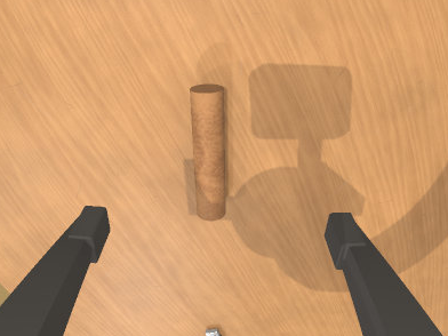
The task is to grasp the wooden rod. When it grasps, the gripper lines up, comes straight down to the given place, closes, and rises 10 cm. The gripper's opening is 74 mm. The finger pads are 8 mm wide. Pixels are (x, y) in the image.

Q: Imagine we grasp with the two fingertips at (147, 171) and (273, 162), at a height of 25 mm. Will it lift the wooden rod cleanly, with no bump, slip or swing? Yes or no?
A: No
